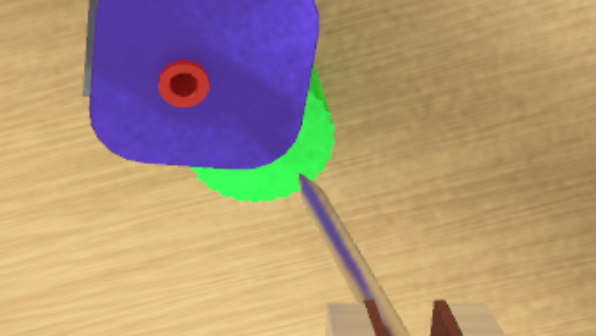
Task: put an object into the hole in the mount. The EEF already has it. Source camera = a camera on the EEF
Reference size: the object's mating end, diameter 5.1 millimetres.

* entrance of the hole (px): [183, 85]
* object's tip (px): [299, 174]
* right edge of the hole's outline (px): [197, 84]
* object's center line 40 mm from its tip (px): [381, 316]
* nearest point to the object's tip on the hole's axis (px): [183, 89]
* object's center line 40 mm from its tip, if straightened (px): [335, 324]

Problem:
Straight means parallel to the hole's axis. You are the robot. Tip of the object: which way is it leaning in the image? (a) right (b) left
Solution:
b

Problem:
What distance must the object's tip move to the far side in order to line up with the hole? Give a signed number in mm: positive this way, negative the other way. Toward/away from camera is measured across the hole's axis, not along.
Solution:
-24.5

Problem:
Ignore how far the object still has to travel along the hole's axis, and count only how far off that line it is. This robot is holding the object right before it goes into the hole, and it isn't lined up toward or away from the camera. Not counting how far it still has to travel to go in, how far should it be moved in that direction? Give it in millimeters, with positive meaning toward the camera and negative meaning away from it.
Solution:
+24.5 mm

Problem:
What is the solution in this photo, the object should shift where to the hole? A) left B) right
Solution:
A
